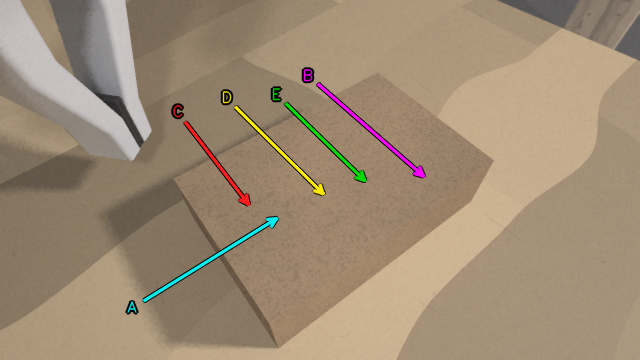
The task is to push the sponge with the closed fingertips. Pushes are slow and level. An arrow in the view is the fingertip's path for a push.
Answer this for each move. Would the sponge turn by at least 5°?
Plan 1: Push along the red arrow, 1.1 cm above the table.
Yes
